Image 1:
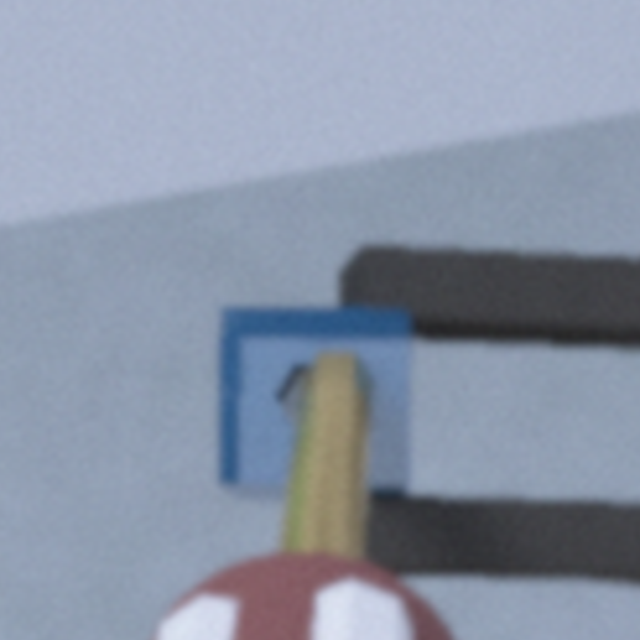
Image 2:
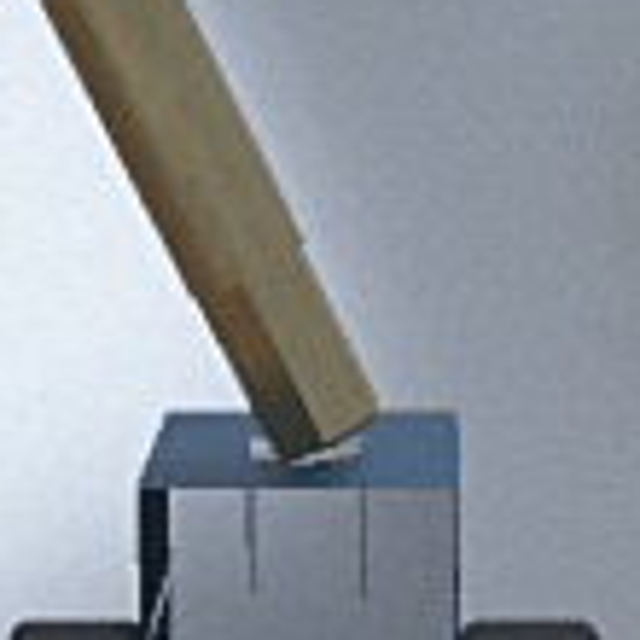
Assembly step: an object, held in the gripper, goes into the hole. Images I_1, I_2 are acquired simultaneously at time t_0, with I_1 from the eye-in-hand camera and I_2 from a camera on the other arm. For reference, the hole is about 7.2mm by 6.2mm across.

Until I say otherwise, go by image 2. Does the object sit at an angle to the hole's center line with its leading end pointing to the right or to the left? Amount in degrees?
right, 25°

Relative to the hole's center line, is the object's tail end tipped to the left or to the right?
left

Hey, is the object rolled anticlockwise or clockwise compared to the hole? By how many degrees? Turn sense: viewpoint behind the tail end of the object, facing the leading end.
0°

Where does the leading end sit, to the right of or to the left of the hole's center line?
right

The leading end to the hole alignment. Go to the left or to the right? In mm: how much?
left, 1 mm

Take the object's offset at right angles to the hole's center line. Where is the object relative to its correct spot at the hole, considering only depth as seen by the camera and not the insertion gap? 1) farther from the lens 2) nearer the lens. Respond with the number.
2

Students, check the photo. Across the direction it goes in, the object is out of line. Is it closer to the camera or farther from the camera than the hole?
Closer
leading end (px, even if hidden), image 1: (337, 379)
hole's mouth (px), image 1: (312, 396)
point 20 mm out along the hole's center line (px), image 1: (300, 372)
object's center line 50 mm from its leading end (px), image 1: (316, 593)
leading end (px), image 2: (331, 435)
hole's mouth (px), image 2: (305, 447)
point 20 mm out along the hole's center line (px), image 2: (299, 78)
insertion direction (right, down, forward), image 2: [0.00, 0.95, 0.32]
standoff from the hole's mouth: 1 mm
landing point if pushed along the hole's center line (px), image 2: (331, 457)
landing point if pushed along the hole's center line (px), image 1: (338, 380)
